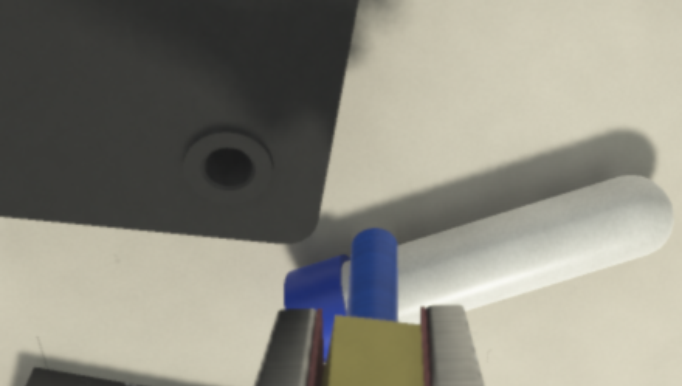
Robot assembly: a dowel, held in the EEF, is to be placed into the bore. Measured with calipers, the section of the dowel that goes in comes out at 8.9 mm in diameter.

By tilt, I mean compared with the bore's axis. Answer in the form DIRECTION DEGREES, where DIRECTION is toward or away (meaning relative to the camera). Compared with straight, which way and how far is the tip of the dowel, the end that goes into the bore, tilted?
away 2
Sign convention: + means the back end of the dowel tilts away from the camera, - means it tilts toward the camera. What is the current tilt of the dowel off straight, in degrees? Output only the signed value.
-2
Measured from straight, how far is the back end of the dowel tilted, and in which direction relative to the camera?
2°, toward the camera
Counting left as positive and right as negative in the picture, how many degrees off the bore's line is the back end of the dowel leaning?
2°
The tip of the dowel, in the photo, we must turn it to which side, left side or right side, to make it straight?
left
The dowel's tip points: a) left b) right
b
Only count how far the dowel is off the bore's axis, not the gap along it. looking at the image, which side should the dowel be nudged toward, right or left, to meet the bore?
left
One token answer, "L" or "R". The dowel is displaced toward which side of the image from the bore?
R
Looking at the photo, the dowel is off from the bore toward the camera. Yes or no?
No
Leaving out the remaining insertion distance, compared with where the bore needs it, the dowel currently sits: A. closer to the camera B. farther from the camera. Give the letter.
B
